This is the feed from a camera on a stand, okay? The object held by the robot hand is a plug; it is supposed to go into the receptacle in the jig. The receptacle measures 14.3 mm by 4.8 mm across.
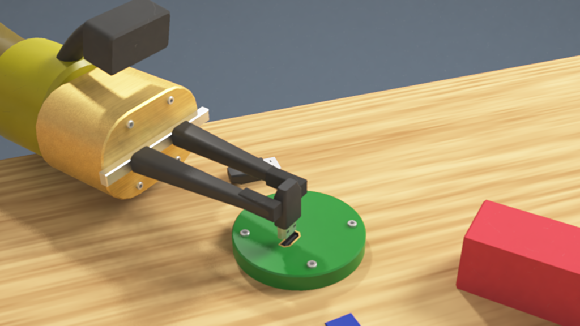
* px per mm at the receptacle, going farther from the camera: 1.1
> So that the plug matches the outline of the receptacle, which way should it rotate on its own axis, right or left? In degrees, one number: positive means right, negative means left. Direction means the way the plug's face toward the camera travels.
0
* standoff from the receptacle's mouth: 0.83 cm
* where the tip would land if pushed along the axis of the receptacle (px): (288, 244)
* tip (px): (288, 233)
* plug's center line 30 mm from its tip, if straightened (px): (287, 190)
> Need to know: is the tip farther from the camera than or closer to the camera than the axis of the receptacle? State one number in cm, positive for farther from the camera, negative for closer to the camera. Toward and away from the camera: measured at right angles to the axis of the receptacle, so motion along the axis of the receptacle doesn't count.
-0.43
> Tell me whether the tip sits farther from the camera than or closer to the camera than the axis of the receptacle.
closer
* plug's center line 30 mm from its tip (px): (287, 190)
